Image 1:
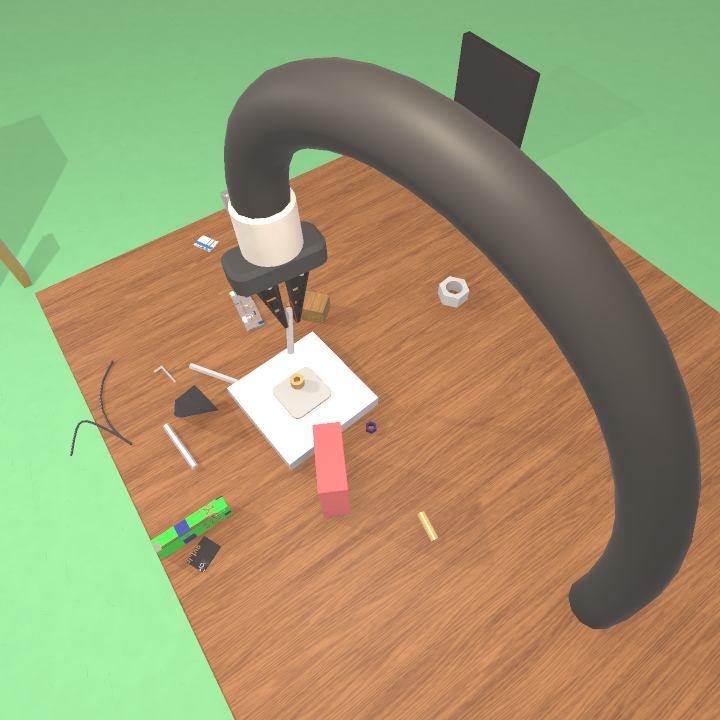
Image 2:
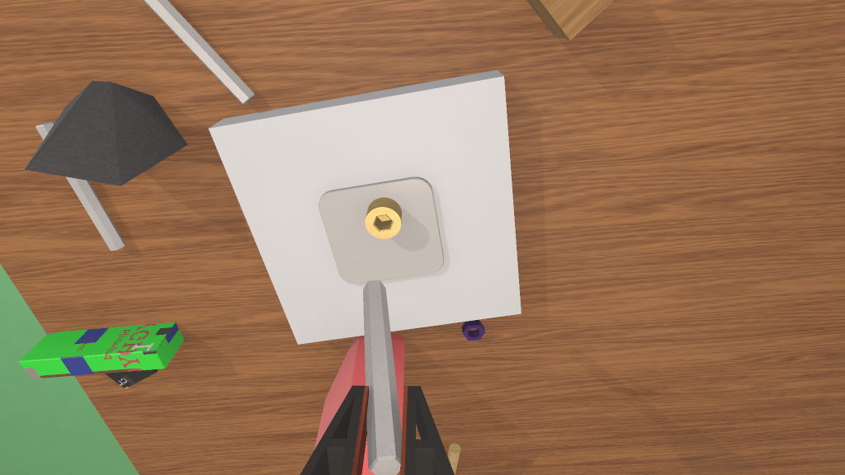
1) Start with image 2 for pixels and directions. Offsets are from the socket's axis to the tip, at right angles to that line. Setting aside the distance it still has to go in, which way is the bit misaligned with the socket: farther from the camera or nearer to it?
Nearer
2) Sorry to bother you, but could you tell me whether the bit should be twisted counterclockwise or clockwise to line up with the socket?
Counterclockwise
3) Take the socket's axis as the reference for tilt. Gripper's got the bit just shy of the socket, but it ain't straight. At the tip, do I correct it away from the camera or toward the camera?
Toward
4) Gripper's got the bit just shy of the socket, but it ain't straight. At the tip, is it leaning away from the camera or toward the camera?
Away
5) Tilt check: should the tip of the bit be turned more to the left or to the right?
right
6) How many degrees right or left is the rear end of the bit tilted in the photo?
6.7° right.
